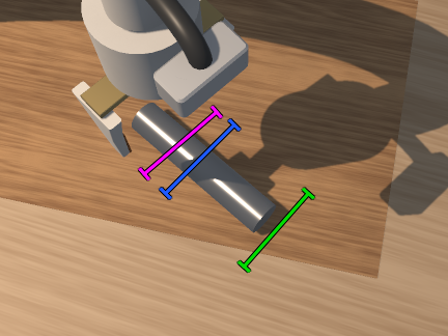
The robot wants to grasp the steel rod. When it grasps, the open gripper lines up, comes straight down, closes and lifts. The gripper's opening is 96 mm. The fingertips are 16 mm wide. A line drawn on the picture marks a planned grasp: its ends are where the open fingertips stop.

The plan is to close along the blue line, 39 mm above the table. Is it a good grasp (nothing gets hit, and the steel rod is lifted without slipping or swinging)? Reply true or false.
false
